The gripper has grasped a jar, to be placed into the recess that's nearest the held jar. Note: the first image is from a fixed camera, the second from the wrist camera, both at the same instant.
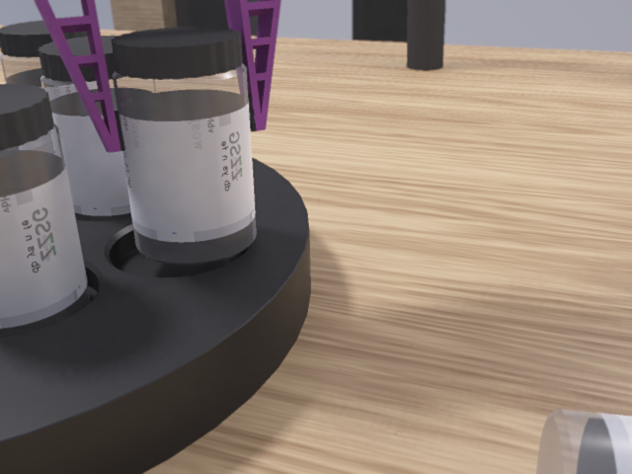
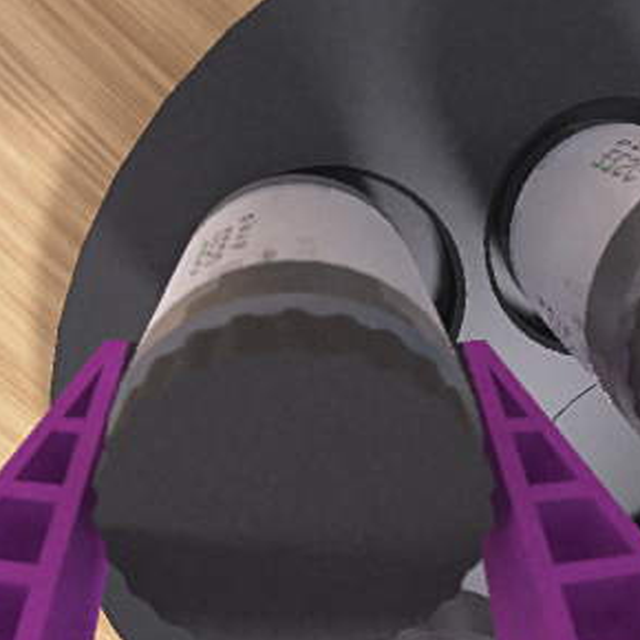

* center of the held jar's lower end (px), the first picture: (197, 240)
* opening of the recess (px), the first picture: (179, 242)
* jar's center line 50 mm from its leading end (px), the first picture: (186, 135)
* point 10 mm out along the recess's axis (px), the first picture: (177, 222)
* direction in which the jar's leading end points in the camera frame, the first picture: [0.02, 0.91, 0.42]
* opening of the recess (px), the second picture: (327, 304)
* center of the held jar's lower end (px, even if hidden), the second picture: (297, 285)
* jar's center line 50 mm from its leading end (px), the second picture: (296, 382)
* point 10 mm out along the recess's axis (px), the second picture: (329, 319)
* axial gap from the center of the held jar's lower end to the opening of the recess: 2 mm
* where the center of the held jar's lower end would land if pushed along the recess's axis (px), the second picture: (297, 283)
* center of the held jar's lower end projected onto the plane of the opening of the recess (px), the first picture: (197, 243)
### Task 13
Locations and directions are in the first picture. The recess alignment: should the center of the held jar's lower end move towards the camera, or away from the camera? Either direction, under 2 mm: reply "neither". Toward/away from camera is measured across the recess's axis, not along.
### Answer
away
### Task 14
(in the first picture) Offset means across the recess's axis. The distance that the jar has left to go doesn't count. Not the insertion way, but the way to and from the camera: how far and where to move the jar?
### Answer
4 mm farther from the camera
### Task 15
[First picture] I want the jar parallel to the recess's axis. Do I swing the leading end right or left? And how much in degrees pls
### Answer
right, 0.3°
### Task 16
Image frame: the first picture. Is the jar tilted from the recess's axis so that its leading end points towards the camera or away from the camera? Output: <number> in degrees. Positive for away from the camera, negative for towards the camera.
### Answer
-1.2
